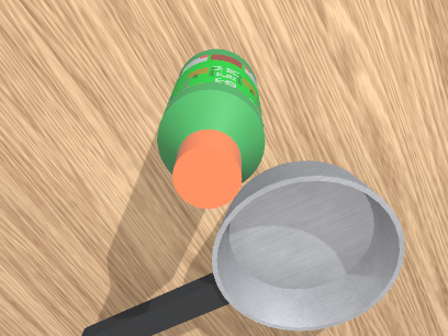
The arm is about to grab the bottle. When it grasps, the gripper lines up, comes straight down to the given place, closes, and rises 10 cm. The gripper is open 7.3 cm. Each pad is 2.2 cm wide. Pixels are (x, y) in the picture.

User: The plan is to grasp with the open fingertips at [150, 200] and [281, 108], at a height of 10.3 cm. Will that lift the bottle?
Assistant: Yes
